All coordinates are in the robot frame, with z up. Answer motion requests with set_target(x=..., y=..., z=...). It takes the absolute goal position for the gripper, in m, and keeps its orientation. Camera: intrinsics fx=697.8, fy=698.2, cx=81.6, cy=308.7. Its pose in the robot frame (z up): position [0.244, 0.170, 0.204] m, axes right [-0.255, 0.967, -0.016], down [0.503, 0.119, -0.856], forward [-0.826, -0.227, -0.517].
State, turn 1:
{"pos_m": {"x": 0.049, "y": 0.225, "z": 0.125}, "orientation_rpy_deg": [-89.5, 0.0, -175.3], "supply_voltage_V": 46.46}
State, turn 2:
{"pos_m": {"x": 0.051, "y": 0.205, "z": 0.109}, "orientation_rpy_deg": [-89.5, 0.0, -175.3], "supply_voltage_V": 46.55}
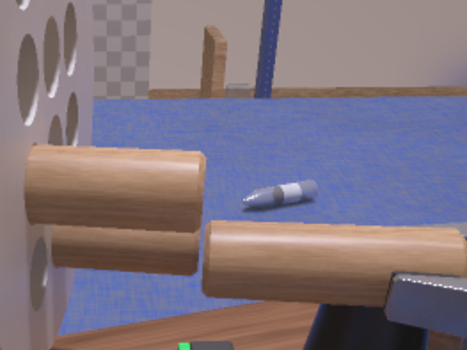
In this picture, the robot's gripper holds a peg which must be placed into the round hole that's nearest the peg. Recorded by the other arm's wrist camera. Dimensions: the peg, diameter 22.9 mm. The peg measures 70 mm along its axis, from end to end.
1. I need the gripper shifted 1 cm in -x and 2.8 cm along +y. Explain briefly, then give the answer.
Now at {"x": 0.051, "y": 0.205, "z": 0.109}
Move by {"x": -0.010, "y": 0.028, "z": 0.000}
x: 0.051 - 0.010 = 0.041
y: 0.205 + 0.028 = 0.233
z: 0.109 + 0.000 = 0.109
Final answer: set_target(x=0.041, y=0.233, z=0.109)

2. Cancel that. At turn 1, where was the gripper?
{"x": 0.049, "y": 0.225, "z": 0.125}
